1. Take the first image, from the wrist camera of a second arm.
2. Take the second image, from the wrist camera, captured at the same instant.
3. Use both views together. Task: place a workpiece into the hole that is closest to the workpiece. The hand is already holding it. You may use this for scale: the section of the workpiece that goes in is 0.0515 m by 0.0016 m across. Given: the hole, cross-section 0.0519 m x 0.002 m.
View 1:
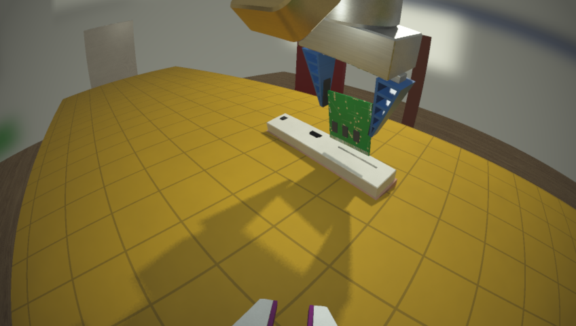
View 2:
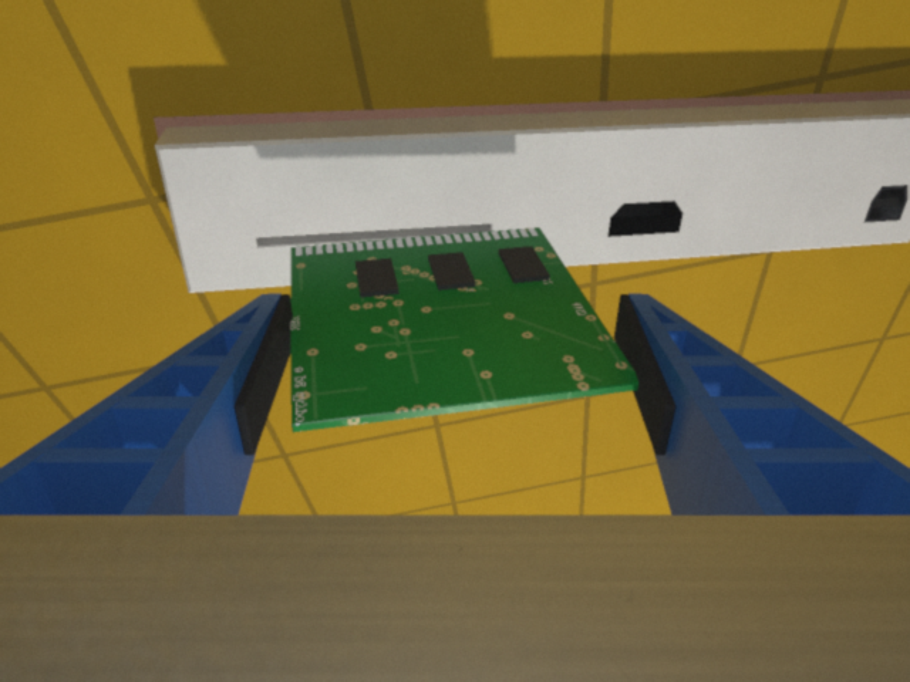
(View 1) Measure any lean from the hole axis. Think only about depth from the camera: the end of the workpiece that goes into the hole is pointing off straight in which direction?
Toward the camera
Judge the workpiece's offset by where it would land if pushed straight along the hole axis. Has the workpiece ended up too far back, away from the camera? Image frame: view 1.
Yes
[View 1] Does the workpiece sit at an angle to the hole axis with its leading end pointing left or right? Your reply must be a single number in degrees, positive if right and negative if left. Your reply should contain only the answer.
0
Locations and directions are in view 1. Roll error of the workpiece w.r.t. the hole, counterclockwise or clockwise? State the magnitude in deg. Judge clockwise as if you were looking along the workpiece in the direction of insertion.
0 deg
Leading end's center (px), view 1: (348, 145)
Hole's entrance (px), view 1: (356, 156)
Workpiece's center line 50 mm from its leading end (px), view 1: (348, 99)
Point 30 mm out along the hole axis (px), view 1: (357, 132)
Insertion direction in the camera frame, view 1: [0.14, 0.75, 0.64]
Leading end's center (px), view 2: (418, 240)
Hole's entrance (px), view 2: (376, 235)
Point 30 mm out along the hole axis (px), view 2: (388, 301)
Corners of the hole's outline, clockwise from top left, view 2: (256, 238), (490, 224), (490, 232), (258, 246)
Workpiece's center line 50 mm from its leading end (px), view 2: (468, 392)
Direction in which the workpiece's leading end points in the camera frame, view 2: [-0.19, -0.57, 0.80]
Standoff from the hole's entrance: 12 mm
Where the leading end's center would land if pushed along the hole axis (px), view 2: (412, 218)
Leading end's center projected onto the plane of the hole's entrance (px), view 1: (348, 155)
